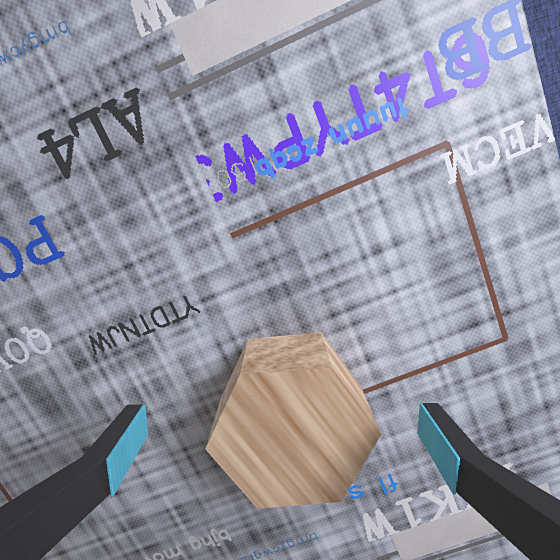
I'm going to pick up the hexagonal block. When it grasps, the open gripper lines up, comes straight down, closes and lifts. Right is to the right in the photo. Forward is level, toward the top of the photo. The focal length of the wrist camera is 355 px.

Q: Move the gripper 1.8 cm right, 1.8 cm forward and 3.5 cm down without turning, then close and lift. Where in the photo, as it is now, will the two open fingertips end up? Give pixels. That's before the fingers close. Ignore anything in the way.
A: (206, 344) and (431, 342)

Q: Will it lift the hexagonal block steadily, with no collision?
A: No
